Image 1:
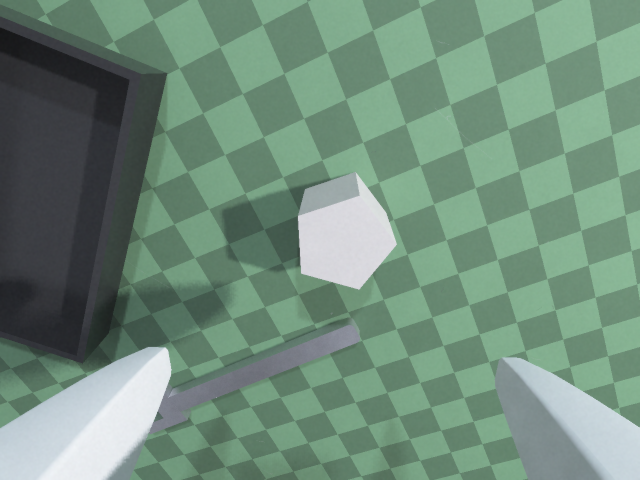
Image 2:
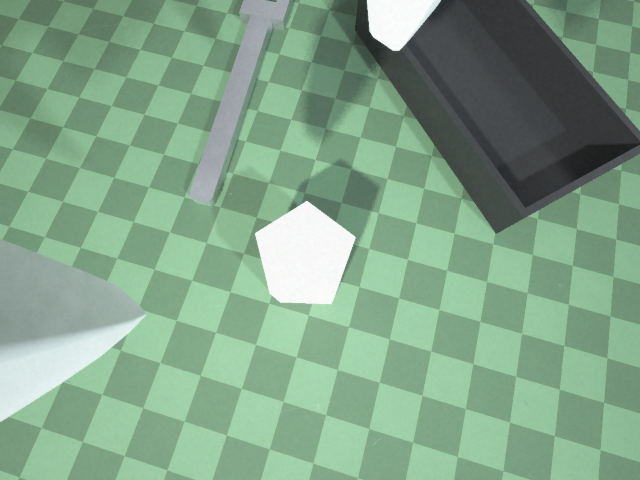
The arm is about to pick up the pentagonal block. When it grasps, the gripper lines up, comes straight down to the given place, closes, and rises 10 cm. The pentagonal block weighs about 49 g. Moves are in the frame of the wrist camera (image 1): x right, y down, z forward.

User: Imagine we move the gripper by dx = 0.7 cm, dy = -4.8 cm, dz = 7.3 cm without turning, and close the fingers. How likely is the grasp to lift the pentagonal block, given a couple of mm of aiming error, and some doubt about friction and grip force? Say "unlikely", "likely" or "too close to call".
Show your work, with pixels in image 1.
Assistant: Open fingertips: [238, 217] and [444, 221]
Their height above the table: 1.8 cm
Way in: clear.
The fingers overlap it by 2.3 cm from their tips.
Width at the pads: 4.2 cm
Once gripped, the pads press on it head-on.
Weight: about 49 g
Center of mass: [342, 227], 0.4 cm horizontally from the middle of where it's gripped
The pads can hold that.
Answer: likely

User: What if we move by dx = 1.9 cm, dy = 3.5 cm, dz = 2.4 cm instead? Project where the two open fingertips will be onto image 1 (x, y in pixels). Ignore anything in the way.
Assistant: [244, 436] and [518, 446]

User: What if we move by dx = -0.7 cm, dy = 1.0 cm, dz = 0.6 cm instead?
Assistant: [156, 385] and [467, 395]
